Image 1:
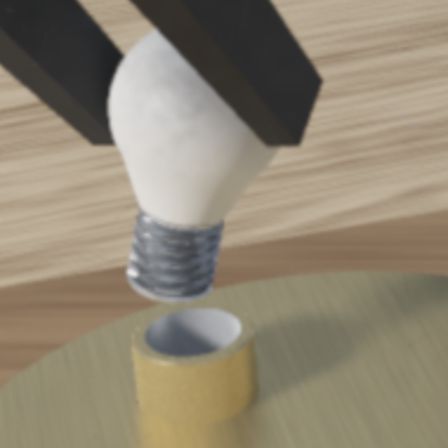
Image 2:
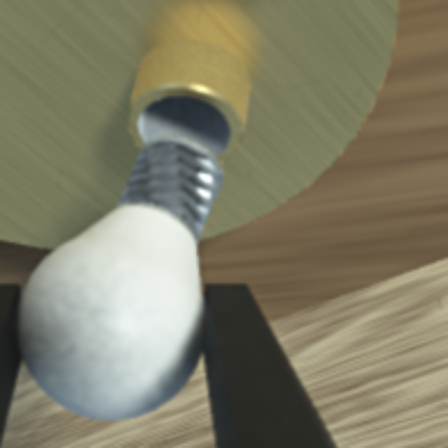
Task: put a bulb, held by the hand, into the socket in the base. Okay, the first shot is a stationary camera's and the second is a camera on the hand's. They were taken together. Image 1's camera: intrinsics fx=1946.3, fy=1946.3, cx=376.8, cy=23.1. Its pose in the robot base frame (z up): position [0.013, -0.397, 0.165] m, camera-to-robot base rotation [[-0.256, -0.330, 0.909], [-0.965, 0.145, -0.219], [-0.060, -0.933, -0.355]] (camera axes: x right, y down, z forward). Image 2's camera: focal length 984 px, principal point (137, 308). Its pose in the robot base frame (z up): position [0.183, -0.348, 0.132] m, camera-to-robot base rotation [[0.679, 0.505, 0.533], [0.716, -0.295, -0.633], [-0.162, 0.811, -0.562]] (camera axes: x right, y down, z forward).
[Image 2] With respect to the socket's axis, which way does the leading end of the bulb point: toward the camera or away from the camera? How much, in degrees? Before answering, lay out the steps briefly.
If it were straight, the bulb would be seen about 47° from end-on
It's seen about 57° from end-on
Its tail end leans 57 - 47 = 10° away from the camera, so its leading end points toward the camera
Final answer: toward, 10°

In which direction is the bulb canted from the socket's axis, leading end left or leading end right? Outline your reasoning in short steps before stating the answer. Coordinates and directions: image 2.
Leading end at (183, 162)
30 mm back along its center line: (100, 351)
If it were straight, that would be at (149, 346)
The difference has a component of 47.9 px left
At about 8.28 px/mm, that's 47.9 / 8.28 = 5.8 mm
Its tail end leans asin(5.8 / 30) = 11° that way, so its leading end points right
Final answer: right

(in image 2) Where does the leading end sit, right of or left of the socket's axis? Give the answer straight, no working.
right

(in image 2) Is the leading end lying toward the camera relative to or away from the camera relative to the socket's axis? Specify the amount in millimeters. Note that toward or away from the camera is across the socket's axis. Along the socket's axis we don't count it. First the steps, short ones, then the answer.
Image 2: leading end at (183, 162), socket at (184, 130)
Image 1: leading end at (169, 283), socket at (192, 332)
Let g be the gap along the axis, d the offset away from image 2's camera, and s the offset to the right in image 2
s ≈ 0.8 mm
In image 2 it looks 4.2 mm out along the axis: 0.71 g + 0.7 d = 4.2
In image 1 it looks -2.4 mm across the axis (right is positive): 0.67 d - 0.74 s = -2.4
Solving: g = 8.6 mm, d = -2.7 mm
Final answer: toward, 2.7 mm
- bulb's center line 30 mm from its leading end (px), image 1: (204, 81)
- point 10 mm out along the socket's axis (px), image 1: (185, 267)
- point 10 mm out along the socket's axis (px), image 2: (174, 182)
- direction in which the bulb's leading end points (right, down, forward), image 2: [0.36, -0.84, 0.41]
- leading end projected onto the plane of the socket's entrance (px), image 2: (192, 118)
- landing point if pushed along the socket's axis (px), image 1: (175, 339)

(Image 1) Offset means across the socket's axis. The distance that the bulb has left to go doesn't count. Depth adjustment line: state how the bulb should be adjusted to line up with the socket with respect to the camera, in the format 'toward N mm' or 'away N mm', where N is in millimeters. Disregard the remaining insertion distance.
away 1.5 mm

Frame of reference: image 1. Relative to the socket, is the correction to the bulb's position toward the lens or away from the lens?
Away from the lens
